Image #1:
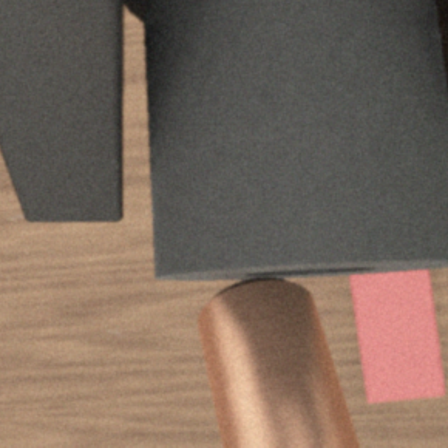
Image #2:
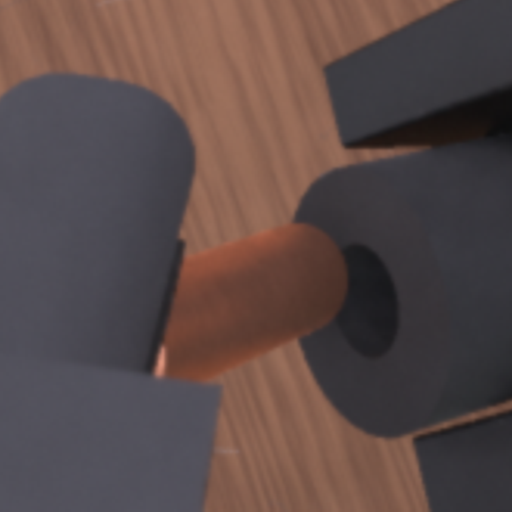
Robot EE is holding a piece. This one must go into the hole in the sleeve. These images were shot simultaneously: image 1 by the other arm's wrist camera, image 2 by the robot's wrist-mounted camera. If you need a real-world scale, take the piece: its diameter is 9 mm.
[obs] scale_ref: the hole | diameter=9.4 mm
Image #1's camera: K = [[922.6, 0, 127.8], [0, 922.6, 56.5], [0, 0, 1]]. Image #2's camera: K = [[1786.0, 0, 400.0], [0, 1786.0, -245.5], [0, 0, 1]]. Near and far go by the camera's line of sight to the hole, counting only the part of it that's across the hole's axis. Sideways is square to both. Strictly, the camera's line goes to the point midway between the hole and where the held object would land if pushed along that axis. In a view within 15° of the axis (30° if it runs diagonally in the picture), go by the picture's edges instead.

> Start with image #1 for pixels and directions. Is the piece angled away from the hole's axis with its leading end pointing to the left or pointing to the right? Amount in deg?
10° left

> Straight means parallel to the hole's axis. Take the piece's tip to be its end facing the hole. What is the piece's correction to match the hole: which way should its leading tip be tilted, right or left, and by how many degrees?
Right, 10 degrees

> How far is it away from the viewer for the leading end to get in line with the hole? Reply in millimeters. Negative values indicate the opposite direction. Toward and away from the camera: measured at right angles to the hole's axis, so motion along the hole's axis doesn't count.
-4.2

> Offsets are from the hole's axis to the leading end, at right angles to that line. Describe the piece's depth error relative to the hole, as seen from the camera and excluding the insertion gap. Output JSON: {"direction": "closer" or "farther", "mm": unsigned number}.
{"direction": "farther", "mm": 4.2}

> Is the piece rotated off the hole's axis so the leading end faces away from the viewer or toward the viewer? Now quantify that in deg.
29° away

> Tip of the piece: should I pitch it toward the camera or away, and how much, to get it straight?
Toward, 29°

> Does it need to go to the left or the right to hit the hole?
right
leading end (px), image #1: (253, 303)
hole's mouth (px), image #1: (308, 272)
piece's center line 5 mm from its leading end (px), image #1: (268, 363)
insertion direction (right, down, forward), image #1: [-0.04, -0.96, 0.27]
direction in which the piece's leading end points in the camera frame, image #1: [-0.13, -0.69, 0.71]
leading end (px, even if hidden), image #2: (303, 275)
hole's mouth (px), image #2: (363, 300)
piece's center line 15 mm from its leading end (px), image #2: (223, 306)
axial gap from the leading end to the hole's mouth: 2.0 mm
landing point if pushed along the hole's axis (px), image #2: (321, 271)
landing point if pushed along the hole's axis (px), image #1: (251, 277)

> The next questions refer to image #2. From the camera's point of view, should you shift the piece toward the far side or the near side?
The near side

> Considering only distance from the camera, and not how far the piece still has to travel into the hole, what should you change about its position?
Move it closer to the camera
